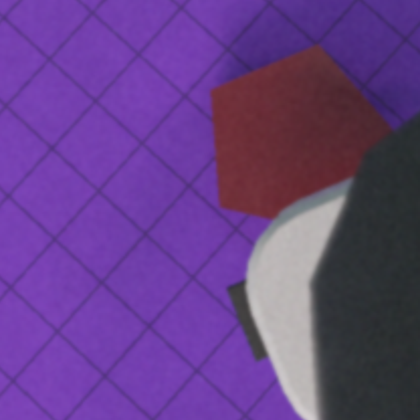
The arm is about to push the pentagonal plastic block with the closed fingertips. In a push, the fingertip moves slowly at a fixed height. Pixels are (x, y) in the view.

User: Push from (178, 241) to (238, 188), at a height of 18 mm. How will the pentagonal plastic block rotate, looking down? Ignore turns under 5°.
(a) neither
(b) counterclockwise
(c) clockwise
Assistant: a
